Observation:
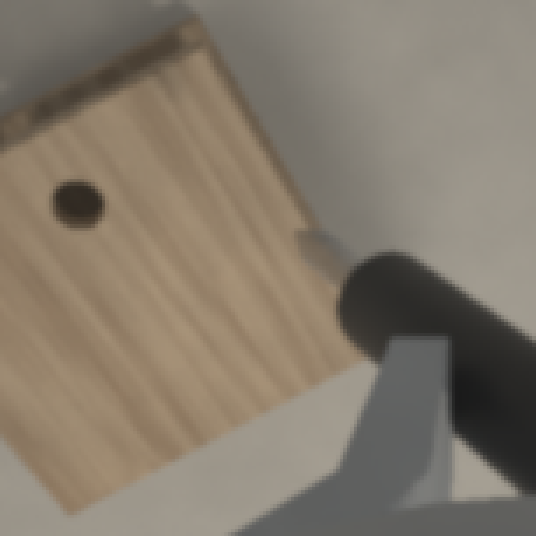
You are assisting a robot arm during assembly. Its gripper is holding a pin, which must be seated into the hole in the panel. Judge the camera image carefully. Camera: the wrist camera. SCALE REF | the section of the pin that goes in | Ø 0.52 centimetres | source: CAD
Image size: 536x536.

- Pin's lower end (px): (296, 231)
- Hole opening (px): (78, 205)
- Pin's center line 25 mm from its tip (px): (368, 288)
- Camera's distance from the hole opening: 20.2 cm
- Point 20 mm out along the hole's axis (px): (71, 251)
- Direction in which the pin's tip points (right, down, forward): [-0.52, -0.41, 0.75]
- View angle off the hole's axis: 19 deg
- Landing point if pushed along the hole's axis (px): (278, 173)
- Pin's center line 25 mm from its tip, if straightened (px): (317, 301)
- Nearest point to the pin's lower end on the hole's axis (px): (68, 270)
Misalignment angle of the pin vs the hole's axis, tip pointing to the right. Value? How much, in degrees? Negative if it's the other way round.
-15
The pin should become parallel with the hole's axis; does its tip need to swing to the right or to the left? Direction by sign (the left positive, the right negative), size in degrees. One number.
-15
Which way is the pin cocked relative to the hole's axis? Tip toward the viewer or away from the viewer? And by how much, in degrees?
3 deg away
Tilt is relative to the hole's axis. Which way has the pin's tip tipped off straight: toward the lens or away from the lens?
Away from the lens, by 3°.
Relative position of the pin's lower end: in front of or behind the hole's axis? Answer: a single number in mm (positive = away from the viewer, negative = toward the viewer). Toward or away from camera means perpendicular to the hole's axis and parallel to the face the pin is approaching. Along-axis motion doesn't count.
-4.7
